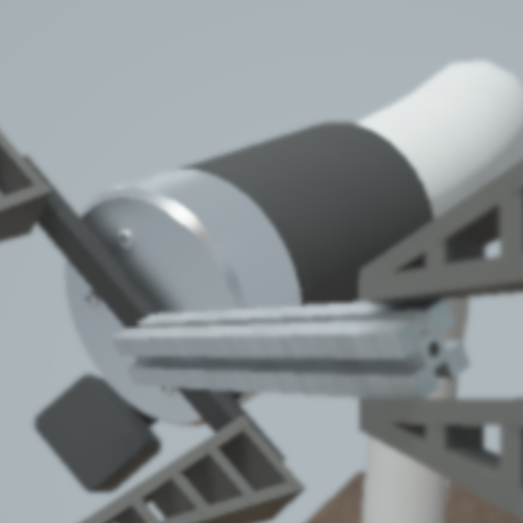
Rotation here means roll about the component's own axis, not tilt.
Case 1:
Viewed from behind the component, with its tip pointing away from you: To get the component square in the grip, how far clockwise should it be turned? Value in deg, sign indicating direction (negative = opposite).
+30
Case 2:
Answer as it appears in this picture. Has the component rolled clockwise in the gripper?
no
